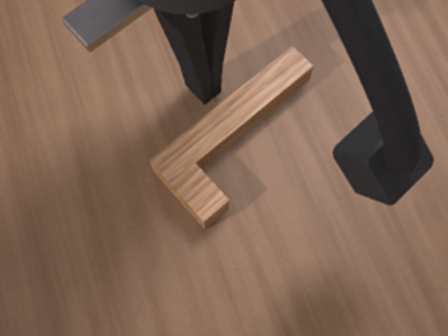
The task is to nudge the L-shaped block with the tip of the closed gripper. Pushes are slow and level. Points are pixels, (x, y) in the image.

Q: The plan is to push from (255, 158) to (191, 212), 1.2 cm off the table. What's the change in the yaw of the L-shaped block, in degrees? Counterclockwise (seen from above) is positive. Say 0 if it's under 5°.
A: -9
